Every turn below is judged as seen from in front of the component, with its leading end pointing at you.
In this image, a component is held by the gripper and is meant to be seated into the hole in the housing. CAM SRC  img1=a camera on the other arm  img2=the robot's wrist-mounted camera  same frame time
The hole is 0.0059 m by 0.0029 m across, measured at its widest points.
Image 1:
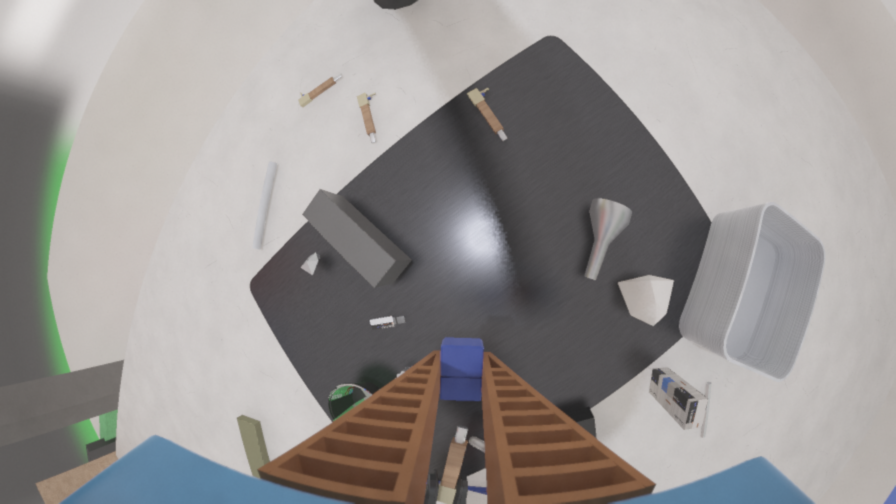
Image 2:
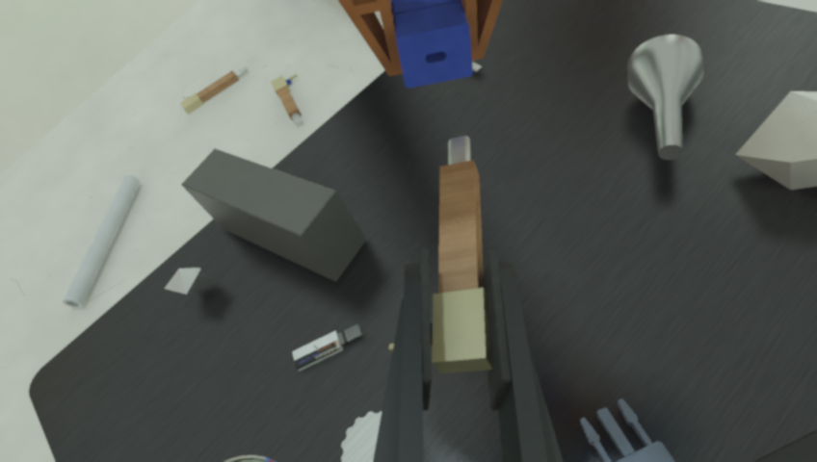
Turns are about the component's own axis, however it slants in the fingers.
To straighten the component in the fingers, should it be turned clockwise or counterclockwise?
counterclockwise
